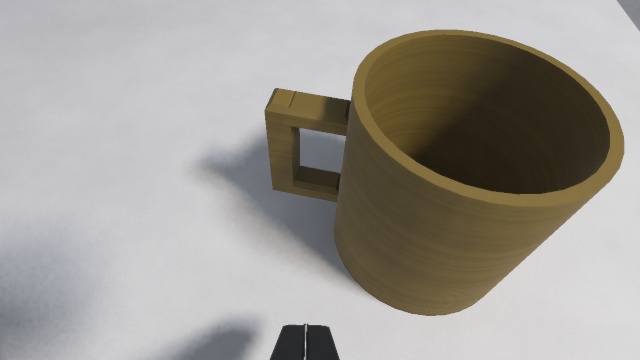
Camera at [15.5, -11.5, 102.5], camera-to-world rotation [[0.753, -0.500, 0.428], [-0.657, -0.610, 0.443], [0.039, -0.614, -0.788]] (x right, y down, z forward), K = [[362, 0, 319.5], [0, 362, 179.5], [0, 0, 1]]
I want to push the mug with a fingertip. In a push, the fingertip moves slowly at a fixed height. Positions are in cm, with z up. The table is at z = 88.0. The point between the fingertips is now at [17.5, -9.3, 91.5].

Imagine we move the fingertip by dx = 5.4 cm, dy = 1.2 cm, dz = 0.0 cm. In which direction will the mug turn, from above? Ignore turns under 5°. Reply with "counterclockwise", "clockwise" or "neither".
neither

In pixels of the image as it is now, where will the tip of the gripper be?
[398, 205]
